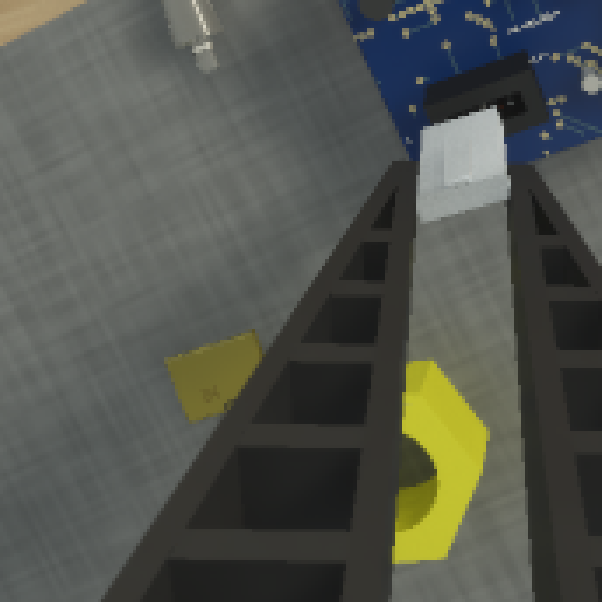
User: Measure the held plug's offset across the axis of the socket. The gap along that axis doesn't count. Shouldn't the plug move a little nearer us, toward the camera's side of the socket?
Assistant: Yes
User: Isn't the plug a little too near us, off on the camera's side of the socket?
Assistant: No
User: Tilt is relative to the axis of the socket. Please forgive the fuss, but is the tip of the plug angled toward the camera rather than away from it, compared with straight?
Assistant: Yes
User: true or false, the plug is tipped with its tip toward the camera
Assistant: true
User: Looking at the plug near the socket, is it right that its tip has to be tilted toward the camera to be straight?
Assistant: No
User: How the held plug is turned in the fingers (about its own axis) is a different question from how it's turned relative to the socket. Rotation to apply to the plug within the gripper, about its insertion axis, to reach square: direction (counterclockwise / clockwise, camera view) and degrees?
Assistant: clockwise, 21°
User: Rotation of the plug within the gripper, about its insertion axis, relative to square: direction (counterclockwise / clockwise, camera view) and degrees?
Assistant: counterclockwise, 21°
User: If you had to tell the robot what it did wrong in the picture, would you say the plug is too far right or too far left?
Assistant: I'd say it's too far left.
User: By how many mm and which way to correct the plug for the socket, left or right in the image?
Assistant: 5 mm right
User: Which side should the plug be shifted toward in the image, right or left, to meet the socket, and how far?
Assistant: Right, 5 mm
